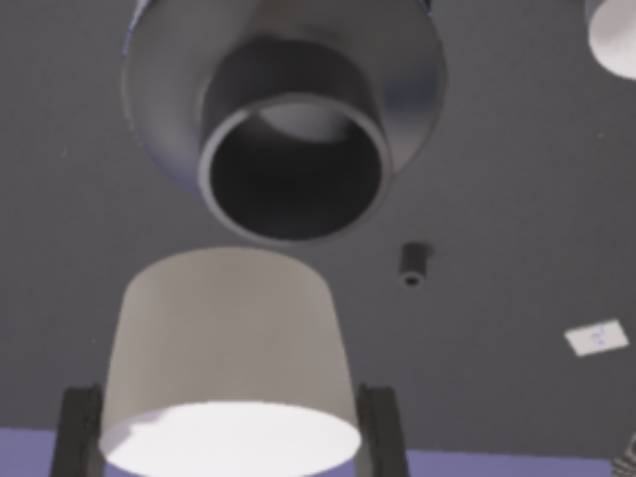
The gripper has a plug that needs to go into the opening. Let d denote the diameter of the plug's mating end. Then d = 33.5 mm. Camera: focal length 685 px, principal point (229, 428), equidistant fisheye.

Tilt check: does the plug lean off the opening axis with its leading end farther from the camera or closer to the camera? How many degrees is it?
Closer, 13 deg
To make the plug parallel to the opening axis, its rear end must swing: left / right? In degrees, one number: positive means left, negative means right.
0
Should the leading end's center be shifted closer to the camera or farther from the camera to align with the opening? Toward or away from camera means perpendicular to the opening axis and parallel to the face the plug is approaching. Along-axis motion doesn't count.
Farther
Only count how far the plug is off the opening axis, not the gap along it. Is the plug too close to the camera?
Yes.
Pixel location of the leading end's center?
(227, 305)
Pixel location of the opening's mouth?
(296, 177)
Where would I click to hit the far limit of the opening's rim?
(297, 241)
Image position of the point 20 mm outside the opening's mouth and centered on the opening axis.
(303, 245)
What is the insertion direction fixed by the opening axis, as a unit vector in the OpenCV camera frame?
[0.00, -0.84, 0.54]
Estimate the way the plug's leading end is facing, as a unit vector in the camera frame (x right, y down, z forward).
[-0.01, -0.94, 0.33]
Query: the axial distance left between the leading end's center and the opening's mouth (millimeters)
40 mm
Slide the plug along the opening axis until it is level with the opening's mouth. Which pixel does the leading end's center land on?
(228, 151)
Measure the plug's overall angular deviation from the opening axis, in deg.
13 deg
